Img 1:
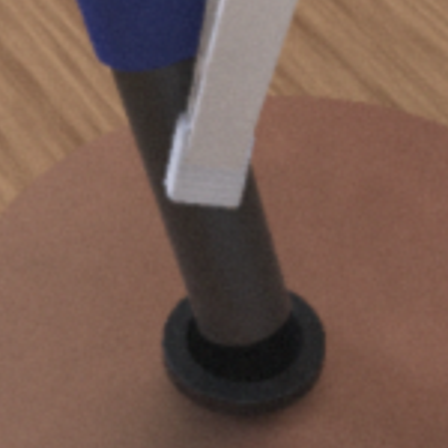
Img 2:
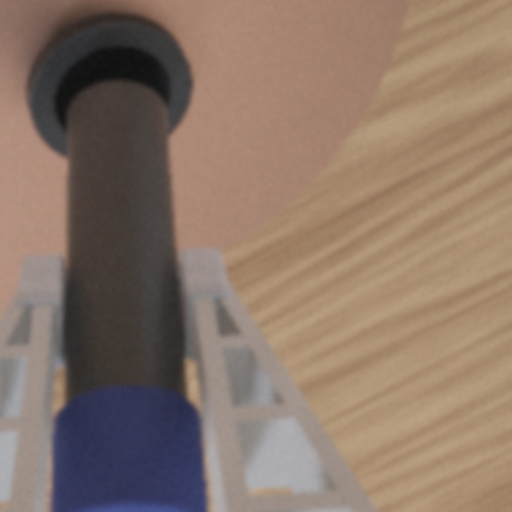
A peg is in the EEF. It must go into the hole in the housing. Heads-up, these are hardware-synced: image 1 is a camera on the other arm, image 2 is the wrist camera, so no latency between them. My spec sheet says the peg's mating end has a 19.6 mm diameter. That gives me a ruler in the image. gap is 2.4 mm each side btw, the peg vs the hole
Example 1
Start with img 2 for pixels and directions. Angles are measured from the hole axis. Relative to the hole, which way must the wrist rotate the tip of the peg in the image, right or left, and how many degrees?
Left, 16 degrees
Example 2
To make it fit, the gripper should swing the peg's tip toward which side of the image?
Left
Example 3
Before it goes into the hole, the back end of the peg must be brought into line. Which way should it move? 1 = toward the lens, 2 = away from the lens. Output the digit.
1
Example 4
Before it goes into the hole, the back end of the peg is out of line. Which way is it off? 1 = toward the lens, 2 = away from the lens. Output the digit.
2
